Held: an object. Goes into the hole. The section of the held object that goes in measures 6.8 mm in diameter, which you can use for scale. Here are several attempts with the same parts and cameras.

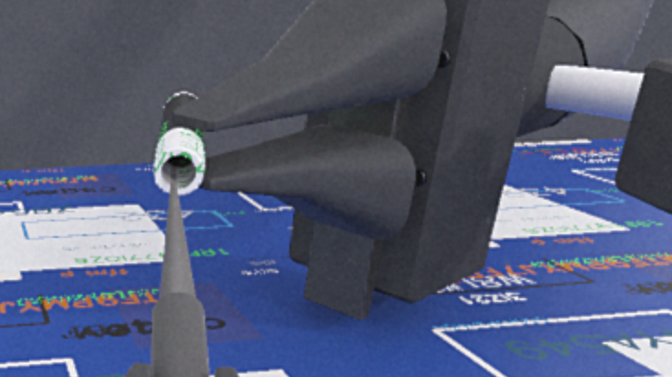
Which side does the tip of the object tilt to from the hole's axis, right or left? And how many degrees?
3° left
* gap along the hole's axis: 4.7 mm

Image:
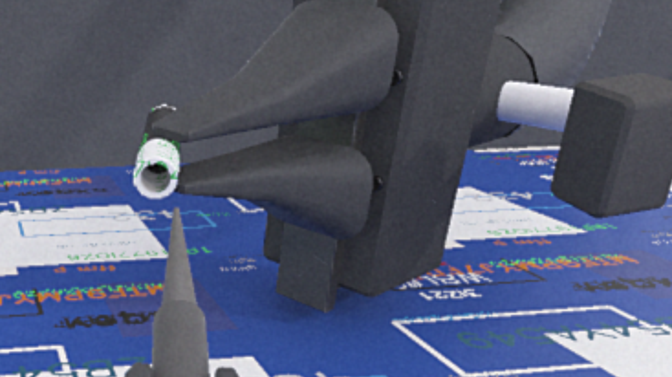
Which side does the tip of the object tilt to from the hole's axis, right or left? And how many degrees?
2° left
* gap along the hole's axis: 27.9 mm

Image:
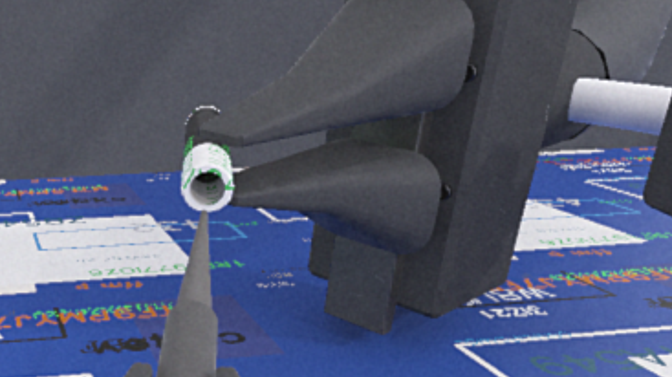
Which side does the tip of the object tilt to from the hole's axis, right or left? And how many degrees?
2° right
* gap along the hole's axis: 0.8 mm

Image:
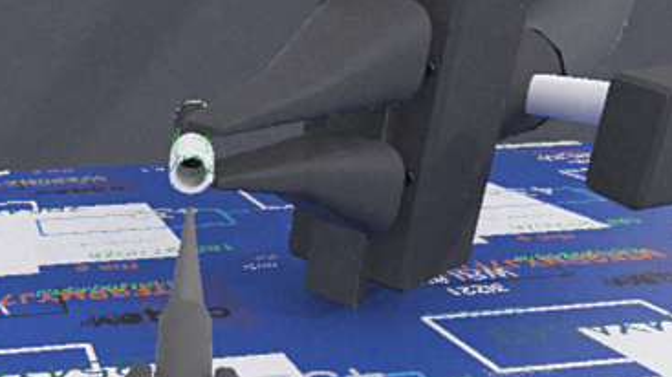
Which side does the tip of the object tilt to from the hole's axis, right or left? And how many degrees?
0°
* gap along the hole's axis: 27.5 mm
